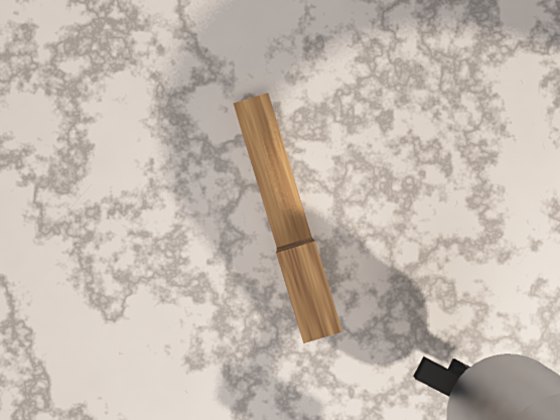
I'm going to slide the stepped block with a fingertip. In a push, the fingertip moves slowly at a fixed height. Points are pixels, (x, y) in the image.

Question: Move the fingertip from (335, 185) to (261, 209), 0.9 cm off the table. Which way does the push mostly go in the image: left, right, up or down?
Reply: left

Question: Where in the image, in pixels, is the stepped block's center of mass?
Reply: (296, 249)

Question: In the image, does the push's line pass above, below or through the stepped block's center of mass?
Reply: Above it

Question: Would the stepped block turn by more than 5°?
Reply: Yes.
